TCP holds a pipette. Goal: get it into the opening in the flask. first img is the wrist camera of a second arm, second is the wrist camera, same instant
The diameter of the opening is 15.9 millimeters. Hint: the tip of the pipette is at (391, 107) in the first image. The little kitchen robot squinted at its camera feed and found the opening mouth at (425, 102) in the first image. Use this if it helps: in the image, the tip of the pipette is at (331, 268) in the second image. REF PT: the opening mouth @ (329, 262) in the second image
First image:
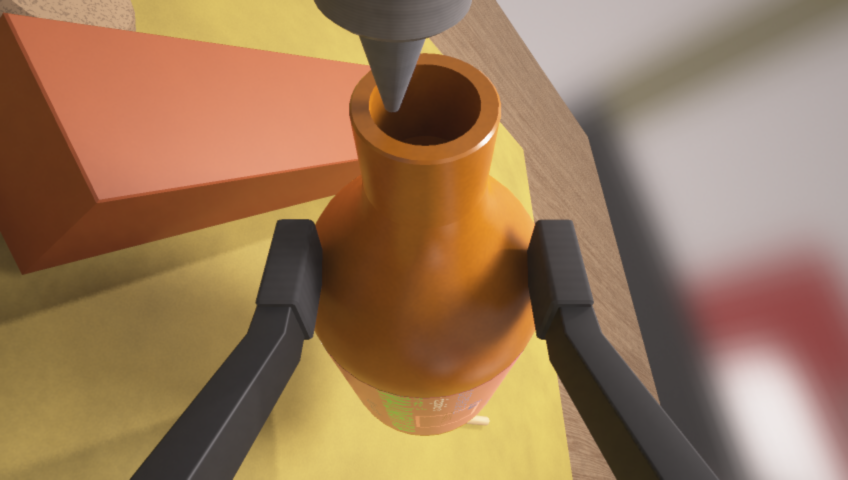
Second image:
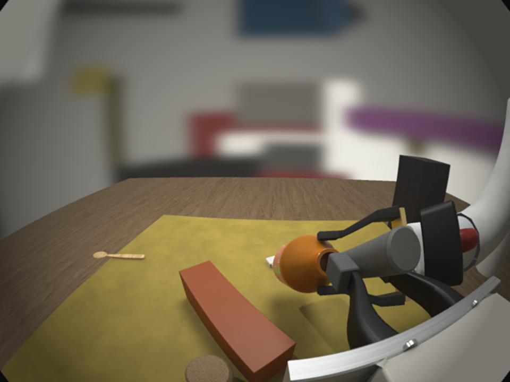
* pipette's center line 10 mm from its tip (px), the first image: (392, 43)
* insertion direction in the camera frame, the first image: [-0.01, 0.49, 0.87]
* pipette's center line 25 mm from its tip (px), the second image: (345, 265)
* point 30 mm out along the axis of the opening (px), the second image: (348, 260)
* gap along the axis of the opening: 0.2 mm
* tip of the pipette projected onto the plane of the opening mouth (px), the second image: (331, 268)
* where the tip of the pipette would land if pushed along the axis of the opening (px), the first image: (392, 108)
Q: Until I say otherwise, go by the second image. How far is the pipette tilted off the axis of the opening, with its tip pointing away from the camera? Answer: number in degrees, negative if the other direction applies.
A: +2
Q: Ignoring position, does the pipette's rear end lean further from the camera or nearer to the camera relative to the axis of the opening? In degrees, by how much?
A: 2 degrees nearer
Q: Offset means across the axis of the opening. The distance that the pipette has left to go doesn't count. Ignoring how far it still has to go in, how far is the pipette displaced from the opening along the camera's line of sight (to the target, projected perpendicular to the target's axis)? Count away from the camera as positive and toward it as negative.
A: +1.2 mm
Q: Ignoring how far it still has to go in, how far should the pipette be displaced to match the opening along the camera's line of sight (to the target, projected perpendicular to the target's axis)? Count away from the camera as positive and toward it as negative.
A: -1.2 mm
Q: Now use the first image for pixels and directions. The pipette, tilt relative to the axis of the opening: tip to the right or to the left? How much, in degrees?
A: 4 degrees left
